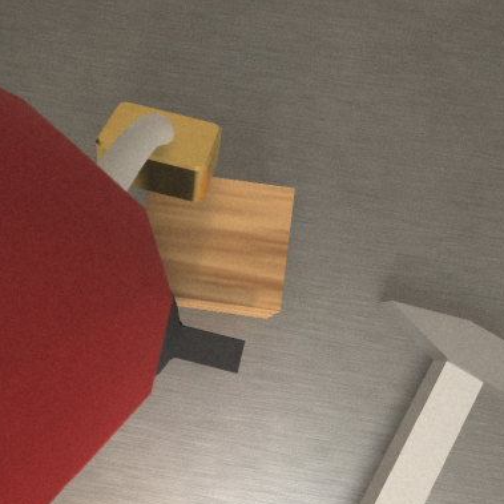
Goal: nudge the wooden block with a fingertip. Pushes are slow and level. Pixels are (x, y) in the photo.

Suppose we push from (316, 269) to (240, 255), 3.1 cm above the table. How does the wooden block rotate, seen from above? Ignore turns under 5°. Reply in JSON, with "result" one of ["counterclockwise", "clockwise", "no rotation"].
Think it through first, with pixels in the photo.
In the photo, it goes mostly left.
The center of mass is at (215, 251).
The push's line passes through the center of mass.
Pushing left, through the center of mass, slides it with almost no turn.
Answer: {"result": "no rotation"}
